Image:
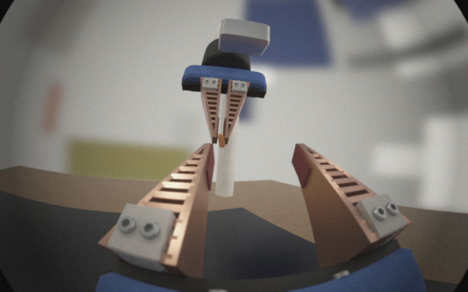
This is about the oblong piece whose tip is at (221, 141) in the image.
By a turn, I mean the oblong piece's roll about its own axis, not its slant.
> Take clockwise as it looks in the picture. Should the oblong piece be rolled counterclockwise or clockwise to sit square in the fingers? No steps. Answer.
Clockwise
